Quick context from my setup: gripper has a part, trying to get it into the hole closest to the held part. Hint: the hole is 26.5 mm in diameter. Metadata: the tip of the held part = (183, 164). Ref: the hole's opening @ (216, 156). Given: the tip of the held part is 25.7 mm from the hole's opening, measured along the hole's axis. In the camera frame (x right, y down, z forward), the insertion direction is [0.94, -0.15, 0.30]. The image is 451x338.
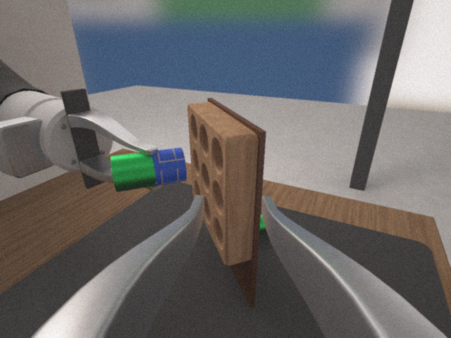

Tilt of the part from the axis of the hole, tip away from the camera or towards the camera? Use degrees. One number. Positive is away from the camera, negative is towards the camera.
0

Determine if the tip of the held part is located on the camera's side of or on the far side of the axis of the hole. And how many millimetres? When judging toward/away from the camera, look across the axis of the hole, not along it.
Unclear from this view: probably between 0 mm and 12 mm to the far side. A closer look or another angle would help.

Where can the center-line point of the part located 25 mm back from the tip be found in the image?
(149, 169)

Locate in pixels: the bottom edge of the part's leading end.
(185, 180)

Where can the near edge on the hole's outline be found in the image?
(221, 155)

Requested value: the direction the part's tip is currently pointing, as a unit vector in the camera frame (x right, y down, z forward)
[0.94, -0.15, 0.30]

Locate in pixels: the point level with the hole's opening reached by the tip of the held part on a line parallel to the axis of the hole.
(215, 159)
